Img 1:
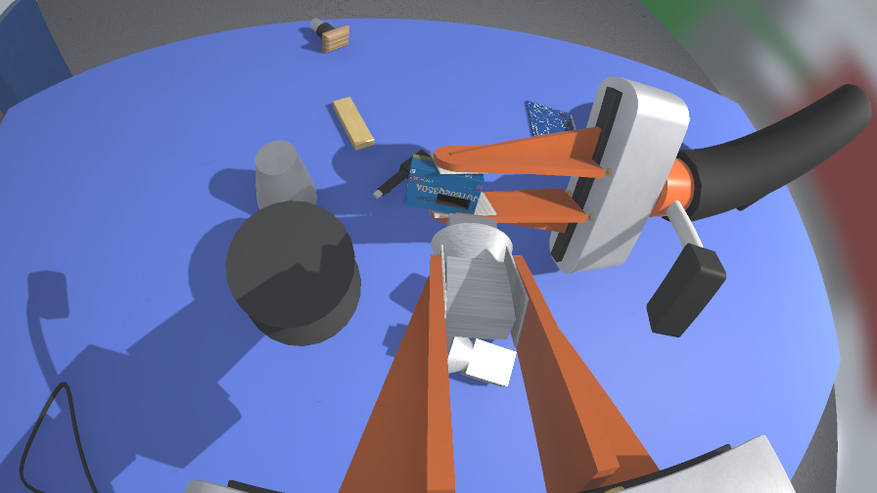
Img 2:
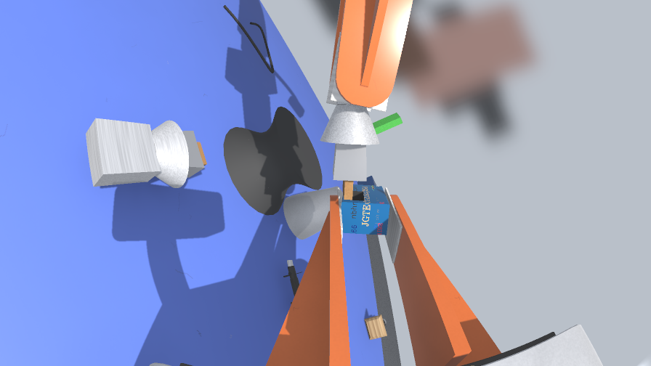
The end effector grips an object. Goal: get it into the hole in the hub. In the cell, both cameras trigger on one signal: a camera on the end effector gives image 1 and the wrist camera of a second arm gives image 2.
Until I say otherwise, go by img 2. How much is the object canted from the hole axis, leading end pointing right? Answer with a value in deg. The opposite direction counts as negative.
0
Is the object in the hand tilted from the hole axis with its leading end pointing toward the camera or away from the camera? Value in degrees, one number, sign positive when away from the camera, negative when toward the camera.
0
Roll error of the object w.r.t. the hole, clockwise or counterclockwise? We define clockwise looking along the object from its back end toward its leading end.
counterclockwise
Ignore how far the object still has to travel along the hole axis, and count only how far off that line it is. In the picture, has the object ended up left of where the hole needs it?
Yes
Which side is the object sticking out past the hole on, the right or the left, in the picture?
left
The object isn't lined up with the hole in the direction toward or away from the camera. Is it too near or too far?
Too near
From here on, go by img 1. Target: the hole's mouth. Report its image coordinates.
(452, 201)
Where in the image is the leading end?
(469, 216)
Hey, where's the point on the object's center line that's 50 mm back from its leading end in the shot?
(475, 283)
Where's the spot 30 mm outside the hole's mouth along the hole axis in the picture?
(453, 235)
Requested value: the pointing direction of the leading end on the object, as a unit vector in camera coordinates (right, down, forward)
[0.02, -0.61, 0.79]
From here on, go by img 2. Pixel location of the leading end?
(347, 195)
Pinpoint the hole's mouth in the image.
(357, 195)
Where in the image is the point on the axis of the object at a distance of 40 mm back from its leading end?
(350, 111)
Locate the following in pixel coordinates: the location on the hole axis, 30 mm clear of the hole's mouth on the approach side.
(360, 137)
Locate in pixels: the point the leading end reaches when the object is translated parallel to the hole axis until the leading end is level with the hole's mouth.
(346, 200)
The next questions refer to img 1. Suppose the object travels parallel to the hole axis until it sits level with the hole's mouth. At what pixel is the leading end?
(469, 214)
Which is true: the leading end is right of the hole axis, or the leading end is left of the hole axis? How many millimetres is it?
right, 8.5 mm
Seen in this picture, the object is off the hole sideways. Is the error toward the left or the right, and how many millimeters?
Toward the right, 8.5 mm
